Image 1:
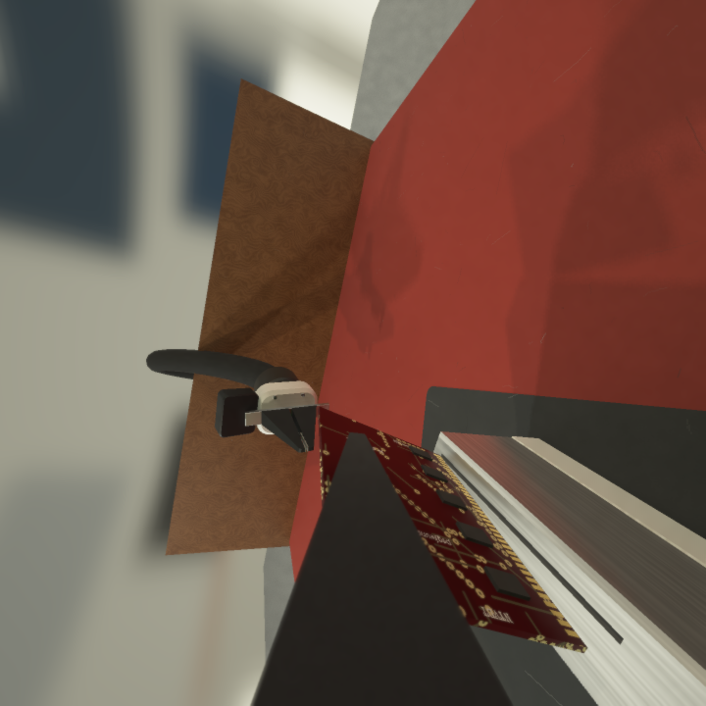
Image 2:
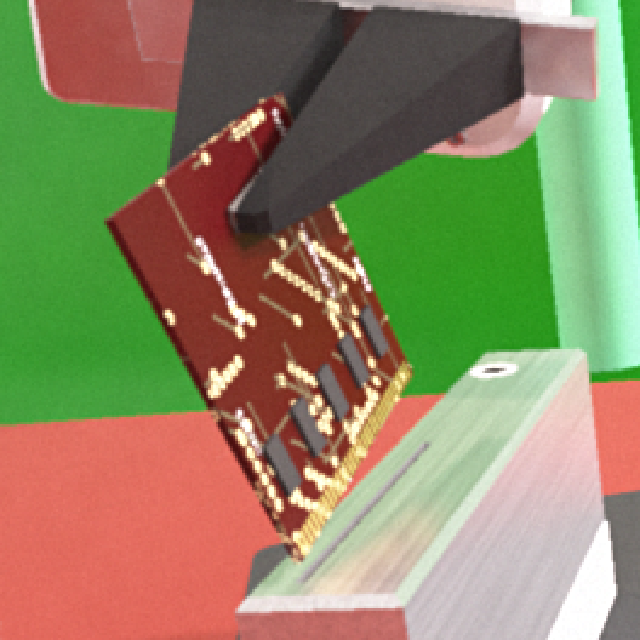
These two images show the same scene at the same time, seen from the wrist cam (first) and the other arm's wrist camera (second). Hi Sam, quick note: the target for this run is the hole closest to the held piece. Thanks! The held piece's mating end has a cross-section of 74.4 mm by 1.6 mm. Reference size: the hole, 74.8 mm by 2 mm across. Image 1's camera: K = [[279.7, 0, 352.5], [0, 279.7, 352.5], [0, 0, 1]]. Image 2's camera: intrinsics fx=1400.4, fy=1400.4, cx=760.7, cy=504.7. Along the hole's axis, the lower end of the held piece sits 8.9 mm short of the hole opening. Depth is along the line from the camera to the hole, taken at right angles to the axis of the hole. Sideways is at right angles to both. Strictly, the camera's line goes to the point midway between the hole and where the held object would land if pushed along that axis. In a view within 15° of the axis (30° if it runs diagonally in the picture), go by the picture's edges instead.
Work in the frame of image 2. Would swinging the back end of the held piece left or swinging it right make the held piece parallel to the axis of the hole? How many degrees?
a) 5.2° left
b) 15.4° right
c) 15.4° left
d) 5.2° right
b

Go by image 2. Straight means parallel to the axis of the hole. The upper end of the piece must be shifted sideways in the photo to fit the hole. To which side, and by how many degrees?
Right, 15.4°

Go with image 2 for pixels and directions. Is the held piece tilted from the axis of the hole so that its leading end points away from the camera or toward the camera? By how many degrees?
4.5° away

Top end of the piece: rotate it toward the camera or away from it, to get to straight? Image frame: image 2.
Away

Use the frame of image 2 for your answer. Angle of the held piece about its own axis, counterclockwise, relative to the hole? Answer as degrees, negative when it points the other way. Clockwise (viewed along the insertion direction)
0.0

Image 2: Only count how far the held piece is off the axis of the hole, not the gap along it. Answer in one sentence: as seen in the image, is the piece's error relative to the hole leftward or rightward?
Its error is leftward.

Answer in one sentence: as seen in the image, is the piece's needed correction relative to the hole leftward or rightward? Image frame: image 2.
Its needed correction is rightward.

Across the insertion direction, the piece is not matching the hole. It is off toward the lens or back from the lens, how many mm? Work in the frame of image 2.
Back from the lens, 1.4 mm.

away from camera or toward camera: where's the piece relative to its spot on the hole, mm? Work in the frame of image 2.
away from camera, 1.4 mm
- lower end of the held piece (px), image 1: (485, 517)
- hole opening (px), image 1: (501, 517)
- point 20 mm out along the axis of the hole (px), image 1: (457, 519)
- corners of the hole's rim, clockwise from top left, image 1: (443, 454), (618, 632), (614, 639), (441, 458)
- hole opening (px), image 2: (372, 503)
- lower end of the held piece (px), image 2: (361, 458)
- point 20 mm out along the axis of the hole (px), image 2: (355, 404)
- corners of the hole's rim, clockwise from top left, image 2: (422, 444), (431, 443), (308, 579), (296, 579)
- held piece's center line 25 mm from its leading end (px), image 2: (303, 343)
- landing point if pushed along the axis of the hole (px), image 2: (368, 501)
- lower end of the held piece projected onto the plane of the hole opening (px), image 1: (504, 516)
